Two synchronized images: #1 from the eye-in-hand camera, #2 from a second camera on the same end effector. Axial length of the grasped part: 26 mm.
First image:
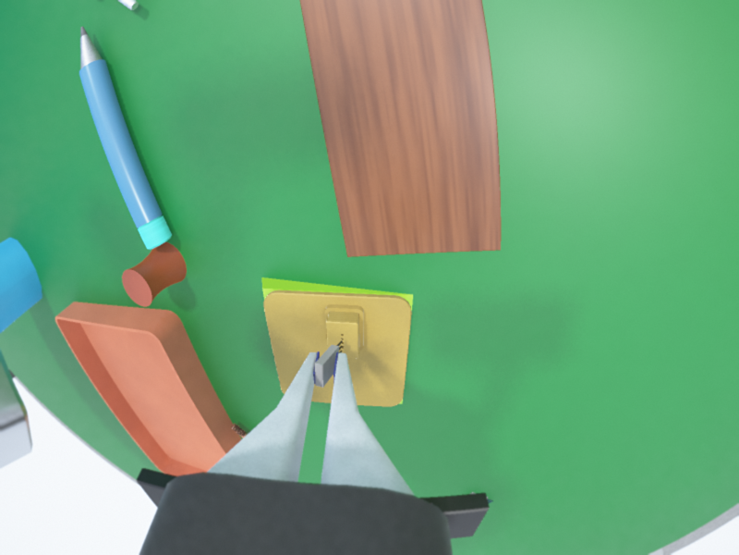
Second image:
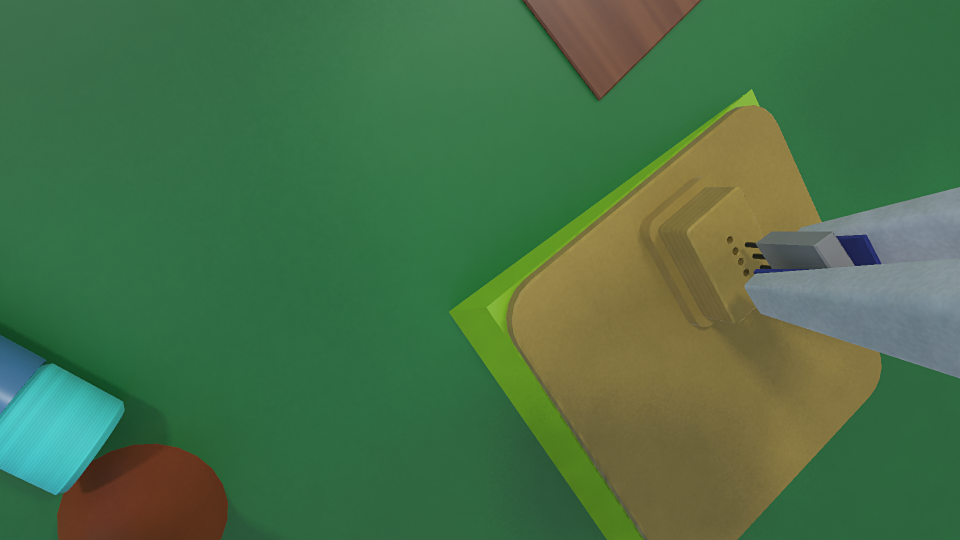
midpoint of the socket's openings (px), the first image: (342, 341)
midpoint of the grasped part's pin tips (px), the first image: (341, 348)
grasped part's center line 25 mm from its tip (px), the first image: (319, 374)
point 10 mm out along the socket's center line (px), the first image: (339, 355)
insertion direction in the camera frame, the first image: [0.07, -0.51, 0.86]
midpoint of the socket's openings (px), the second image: (738, 256)
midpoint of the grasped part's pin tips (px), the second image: (758, 261)
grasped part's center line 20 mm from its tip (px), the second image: (821, 267)
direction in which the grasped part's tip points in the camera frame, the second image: [-0.08, -0.06, 0.99]
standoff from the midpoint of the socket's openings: 4.4 mm
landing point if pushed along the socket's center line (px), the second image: (740, 259)
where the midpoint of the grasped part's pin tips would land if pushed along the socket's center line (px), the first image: (342, 342)

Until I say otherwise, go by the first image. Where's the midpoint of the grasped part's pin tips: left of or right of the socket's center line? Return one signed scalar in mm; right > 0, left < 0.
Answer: +0.2

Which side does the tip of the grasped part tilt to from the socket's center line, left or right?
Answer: right

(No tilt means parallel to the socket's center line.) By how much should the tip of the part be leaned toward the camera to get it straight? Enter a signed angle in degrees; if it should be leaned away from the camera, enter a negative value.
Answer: 11°

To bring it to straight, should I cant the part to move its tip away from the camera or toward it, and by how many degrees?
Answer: Tip toward the camera, 11°

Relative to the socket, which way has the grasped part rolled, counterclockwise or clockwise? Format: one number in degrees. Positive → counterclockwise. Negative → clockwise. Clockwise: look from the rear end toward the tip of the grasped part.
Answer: 0

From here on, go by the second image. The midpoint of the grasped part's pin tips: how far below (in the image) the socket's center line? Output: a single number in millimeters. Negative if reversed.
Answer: +0.5
